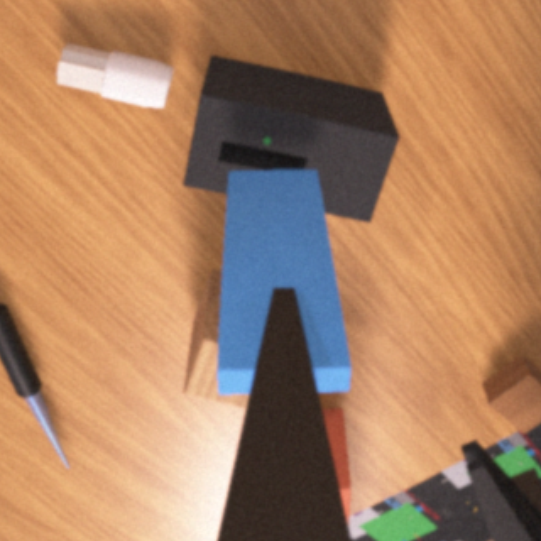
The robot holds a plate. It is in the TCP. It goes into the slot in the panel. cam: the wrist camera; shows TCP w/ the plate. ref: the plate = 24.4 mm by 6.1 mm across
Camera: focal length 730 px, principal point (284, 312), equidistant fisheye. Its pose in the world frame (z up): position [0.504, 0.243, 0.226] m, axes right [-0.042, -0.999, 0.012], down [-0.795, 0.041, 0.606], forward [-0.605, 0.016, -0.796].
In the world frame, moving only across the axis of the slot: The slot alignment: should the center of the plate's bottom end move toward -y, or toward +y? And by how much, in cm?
0.28 cm +y
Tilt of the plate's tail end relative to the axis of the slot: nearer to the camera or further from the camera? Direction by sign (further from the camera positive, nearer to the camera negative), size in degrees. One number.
-1
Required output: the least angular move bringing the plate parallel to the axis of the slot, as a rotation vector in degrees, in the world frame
[-1, -1, 0]
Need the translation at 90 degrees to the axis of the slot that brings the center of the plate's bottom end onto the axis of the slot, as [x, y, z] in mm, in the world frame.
[3.4, 2.8, 0.0]
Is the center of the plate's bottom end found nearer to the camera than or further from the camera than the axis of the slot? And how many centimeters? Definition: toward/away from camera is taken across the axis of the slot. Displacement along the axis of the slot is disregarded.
0.33 cm further
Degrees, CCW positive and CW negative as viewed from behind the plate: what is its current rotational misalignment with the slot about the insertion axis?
13°
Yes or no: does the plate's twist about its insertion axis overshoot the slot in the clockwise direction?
No
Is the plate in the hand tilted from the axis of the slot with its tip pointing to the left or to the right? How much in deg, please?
1° left
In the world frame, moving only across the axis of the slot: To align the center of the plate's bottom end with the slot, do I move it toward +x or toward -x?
+x
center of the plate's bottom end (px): (273, 179)
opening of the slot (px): (262, 159)
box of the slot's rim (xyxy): [217, 140, 307, 177]
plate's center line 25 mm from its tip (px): (275, 223)
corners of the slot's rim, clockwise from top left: (222, 140), (307, 158), (302, 177), (217, 161)
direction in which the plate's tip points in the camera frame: [-0.04, -0.59, 0.81]
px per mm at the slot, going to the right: 3.5
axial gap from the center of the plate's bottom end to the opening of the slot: 0.65 cm
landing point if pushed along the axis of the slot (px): (273, 169)
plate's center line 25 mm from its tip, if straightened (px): (272, 225)
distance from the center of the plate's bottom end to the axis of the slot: 0.44 cm
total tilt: 2°
